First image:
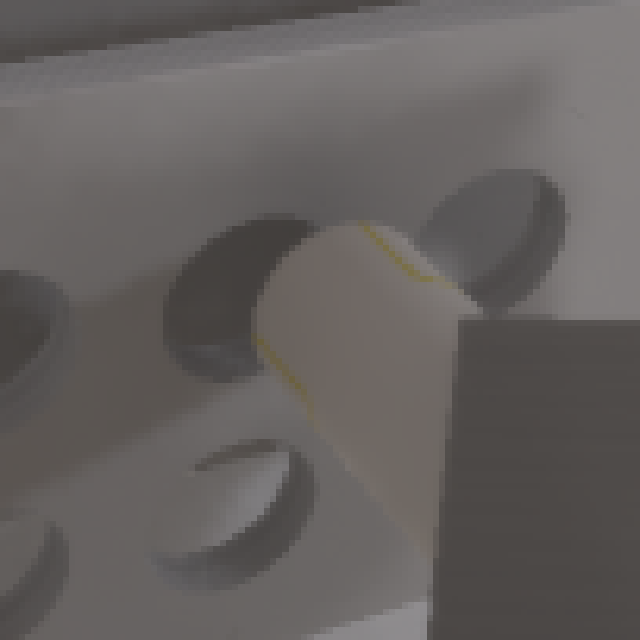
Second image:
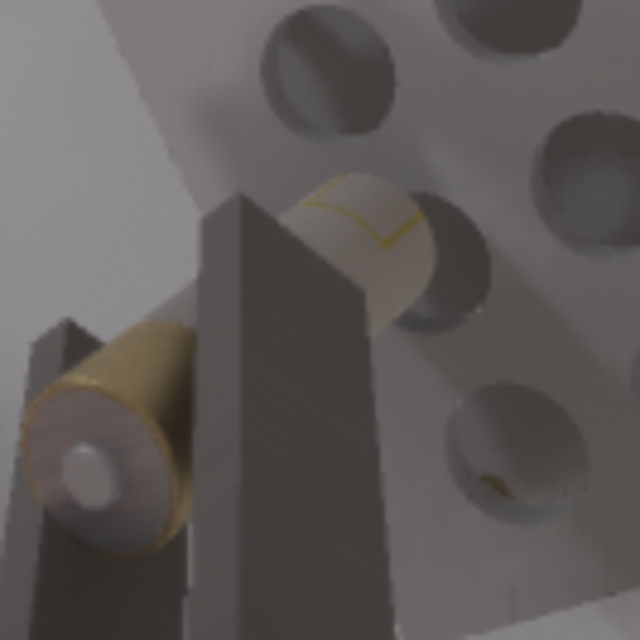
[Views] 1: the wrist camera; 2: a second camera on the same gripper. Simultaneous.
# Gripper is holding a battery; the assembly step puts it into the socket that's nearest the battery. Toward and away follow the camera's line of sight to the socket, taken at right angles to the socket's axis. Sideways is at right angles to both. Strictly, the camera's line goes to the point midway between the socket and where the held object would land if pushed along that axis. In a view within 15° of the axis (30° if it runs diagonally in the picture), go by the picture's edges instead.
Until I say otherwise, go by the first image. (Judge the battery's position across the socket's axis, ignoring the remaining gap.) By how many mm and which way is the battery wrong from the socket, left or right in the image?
4.8 mm right
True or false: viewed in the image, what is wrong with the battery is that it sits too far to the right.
True
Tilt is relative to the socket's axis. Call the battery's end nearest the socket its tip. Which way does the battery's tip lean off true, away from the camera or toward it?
Away
